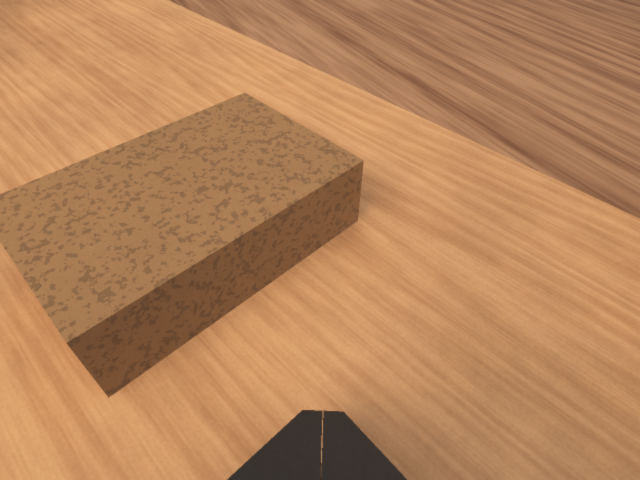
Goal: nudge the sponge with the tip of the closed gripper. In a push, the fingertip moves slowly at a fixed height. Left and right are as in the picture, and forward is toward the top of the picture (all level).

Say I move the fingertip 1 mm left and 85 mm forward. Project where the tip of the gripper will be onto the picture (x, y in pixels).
[319, 192]

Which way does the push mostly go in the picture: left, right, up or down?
up

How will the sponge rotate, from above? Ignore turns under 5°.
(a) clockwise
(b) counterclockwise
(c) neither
b

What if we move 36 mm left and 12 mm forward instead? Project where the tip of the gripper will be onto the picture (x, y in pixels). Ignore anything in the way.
[170, 391]
